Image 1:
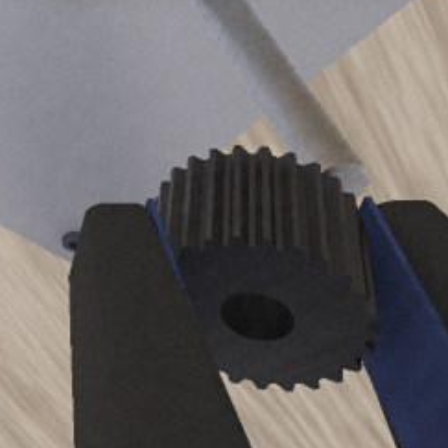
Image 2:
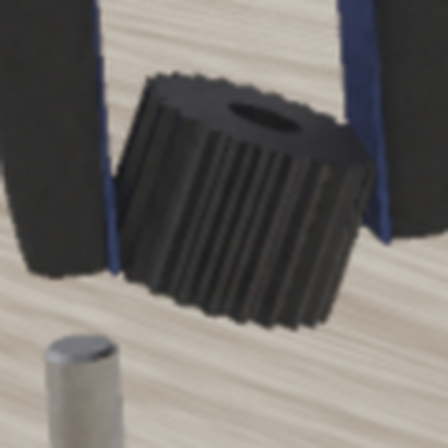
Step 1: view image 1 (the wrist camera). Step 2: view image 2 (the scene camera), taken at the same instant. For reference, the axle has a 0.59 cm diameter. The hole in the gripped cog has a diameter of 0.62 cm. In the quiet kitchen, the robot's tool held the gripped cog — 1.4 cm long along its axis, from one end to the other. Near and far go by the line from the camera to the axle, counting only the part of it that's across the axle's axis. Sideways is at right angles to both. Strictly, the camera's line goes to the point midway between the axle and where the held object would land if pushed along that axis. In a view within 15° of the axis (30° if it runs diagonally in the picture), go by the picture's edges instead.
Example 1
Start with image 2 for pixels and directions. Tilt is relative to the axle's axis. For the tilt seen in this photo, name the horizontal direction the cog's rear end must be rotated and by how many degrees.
Left, 21°

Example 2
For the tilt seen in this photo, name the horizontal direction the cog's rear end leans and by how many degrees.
Right, 21°

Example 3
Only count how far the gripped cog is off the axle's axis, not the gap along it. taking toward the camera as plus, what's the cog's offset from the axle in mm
-2.0 mm

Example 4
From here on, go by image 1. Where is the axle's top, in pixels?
(344,186)

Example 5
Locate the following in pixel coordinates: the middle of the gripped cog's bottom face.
(255,219)

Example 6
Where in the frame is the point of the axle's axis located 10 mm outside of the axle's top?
(392,258)

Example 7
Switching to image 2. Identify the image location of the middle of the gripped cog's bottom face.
(211,278)

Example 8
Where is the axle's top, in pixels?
(80,344)

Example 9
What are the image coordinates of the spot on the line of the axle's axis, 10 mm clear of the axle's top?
(72,222)

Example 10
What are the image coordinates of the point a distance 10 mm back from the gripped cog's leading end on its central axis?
(250,161)

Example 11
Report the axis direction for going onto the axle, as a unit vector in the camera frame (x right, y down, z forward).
[0.04, 0.98, 0.18]

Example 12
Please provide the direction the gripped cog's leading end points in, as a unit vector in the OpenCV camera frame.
[-0.33, 0.94, 0.10]

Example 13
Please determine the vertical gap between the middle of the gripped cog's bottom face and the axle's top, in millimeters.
3.8 mm

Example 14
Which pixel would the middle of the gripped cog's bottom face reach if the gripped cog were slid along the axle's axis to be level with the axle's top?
(213,323)

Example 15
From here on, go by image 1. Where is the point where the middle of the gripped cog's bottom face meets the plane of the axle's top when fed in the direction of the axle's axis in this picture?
(241,193)

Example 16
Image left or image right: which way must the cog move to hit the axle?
Image right

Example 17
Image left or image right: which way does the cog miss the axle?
Image left
